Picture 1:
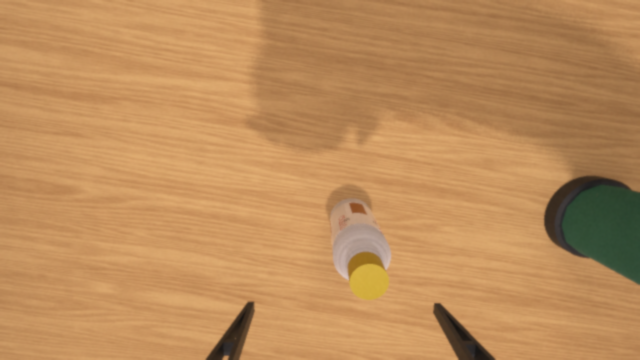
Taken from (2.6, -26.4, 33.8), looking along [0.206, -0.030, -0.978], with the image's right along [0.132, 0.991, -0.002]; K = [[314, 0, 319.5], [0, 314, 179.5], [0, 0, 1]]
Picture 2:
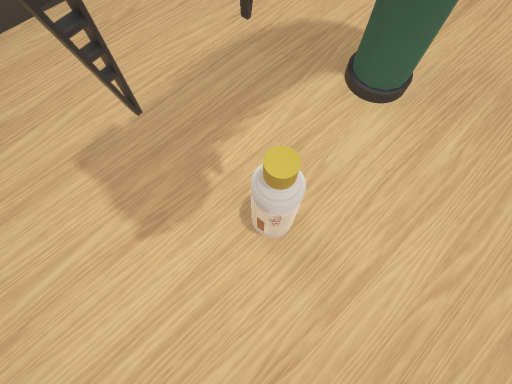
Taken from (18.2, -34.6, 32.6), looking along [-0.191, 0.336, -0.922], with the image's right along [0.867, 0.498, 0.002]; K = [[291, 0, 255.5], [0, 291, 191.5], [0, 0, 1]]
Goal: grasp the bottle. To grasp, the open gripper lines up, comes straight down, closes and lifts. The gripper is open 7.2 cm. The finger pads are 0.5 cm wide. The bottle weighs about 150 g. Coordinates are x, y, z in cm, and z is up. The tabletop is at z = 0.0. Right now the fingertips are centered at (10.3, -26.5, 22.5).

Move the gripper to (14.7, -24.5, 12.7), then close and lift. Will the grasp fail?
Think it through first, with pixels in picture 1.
Open fingertips: (318, 275) and (416, 276)
Their height above the table: 12.7 cm
Way in: clear.
The fingers overlap it by 0.9 cm from their tips.
Width at the pads: 2.7 cm
Once gripped, the pads press on it head-on.
Weight: about 150 g
Center of mass: (357, 239), 0.2 cm horizontally from the middle of where it's gripped
The pads can hold that.
Answer: No

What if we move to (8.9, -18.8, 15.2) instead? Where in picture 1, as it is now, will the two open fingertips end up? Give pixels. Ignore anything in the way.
(398, 200) and (515, 201)

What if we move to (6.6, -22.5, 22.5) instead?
(340, 205) and (533, 207)

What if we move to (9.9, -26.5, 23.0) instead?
(250, 304) and (437, 306)

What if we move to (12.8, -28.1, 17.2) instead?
(253, 292) and (377, 293)

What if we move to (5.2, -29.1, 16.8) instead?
(213, 167) and (344, 168)

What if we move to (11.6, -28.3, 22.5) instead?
(215, 339) and (390, 340)
